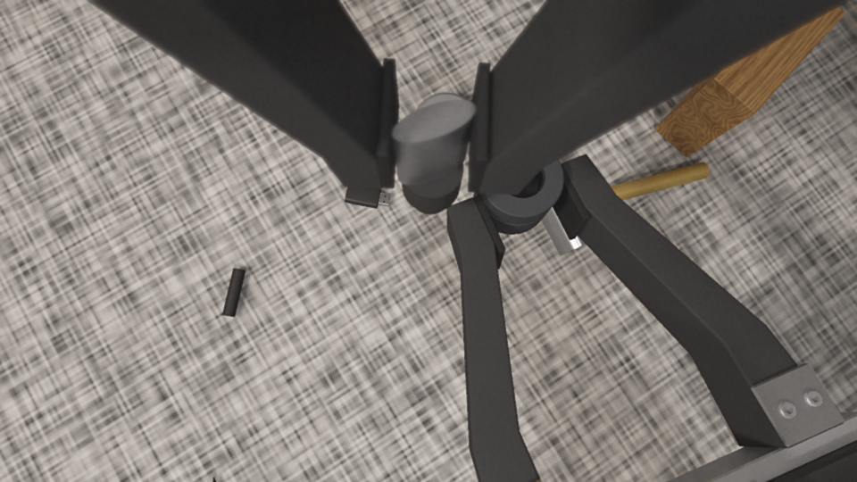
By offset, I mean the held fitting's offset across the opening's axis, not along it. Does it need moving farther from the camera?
Yes.
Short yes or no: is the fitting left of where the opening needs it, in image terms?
Yes
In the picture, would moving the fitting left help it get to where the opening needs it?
No
